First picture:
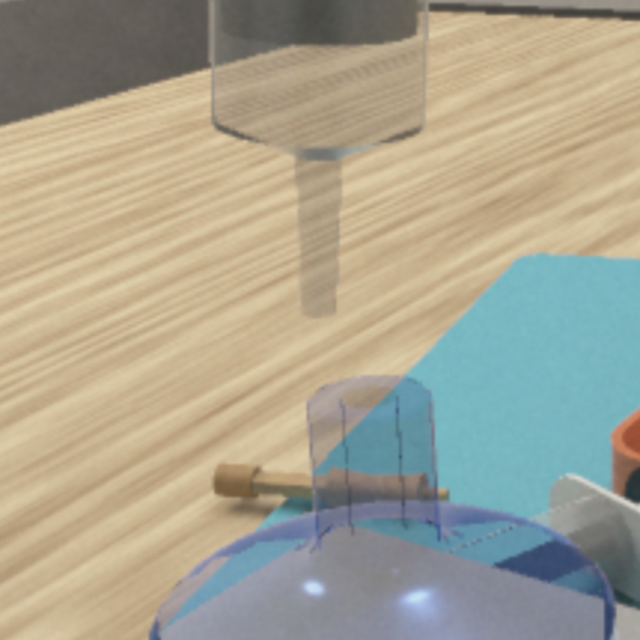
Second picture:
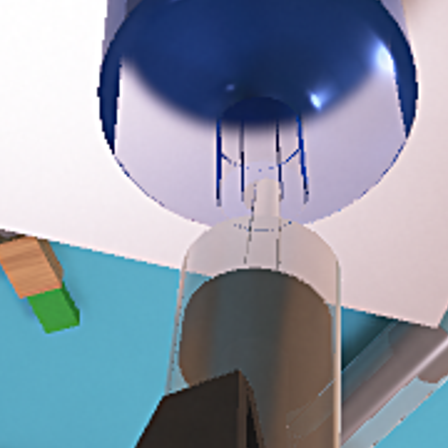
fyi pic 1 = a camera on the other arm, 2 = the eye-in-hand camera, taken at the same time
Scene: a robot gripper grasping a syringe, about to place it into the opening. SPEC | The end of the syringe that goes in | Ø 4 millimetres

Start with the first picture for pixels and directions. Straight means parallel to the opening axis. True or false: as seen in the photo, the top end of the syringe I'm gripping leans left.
False
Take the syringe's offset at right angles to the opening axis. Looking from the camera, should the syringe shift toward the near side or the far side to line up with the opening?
Far side
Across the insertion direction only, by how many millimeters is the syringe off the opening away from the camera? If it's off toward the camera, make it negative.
-9.0 mm
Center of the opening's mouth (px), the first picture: [369, 396]
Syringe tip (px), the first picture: [318, 311]
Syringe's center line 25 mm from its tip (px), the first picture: [319, 37]
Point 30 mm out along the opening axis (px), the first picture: [348, 97]
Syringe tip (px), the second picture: [267, 188]
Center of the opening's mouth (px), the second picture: [262, 196]
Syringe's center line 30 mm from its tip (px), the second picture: [255, 351]
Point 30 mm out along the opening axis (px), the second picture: [270, 341]
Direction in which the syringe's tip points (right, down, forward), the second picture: [0.08, -0.66, 0.75]
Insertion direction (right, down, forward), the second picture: [0.00, -0.65, 0.76]
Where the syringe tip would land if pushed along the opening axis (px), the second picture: [264, 134]
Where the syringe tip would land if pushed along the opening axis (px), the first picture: [327, 437]
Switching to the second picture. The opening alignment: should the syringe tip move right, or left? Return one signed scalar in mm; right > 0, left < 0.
-0.7
